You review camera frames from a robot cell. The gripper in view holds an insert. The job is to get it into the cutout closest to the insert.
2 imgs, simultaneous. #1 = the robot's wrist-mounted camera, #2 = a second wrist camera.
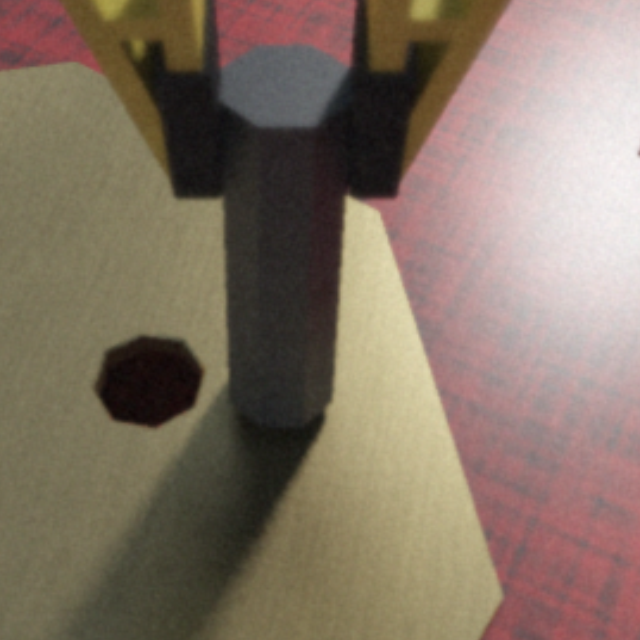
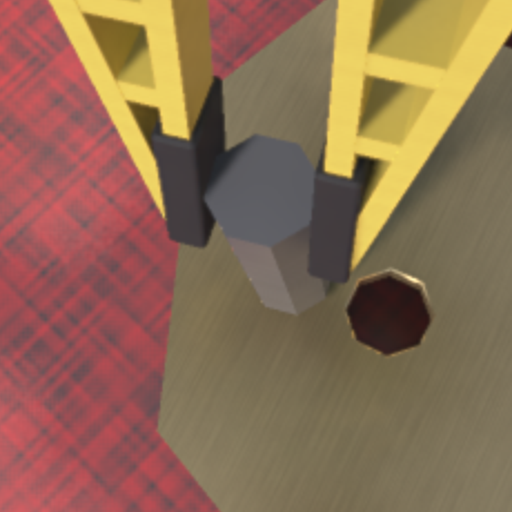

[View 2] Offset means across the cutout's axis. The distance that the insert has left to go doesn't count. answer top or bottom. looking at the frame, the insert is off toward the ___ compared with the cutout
top
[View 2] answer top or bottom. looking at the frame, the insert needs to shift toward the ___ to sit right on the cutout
bottom
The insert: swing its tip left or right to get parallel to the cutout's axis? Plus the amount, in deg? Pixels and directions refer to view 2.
left, 1.9 degrees
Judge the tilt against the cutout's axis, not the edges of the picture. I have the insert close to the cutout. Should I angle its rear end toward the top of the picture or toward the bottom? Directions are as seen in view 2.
Top
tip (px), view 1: [281, 383]
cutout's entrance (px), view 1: [148, 378]
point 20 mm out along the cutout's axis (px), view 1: [135, 285]
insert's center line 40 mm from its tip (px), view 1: [285, 156]
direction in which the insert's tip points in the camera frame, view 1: [-0.01, 0.74, 0.67]
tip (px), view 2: [291, 272]
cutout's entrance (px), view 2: [389, 312]
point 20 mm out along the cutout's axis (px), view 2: [396, 281]
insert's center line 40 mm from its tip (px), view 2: [270, 211]
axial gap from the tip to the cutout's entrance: 2 mm
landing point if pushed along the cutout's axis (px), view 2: [291, 275]
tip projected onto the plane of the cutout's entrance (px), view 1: [281, 391]
